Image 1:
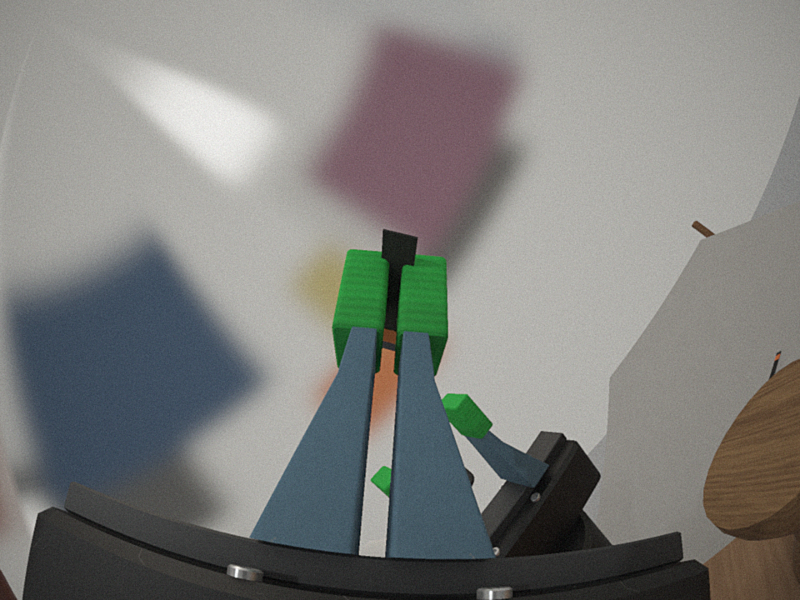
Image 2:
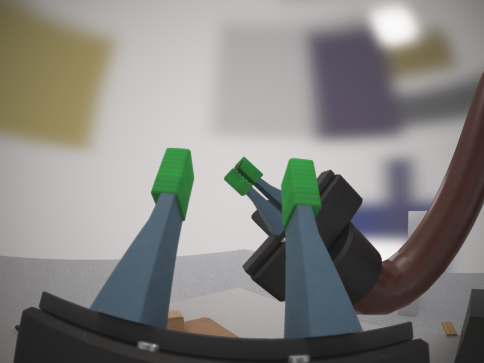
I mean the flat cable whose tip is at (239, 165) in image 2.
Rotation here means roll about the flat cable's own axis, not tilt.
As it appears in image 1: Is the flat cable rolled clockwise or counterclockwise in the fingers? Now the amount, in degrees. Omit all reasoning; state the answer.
Clockwise, 13°
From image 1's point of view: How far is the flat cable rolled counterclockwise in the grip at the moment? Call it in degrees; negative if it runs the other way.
-13
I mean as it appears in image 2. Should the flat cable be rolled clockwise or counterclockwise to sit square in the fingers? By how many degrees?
Clockwise, 13°
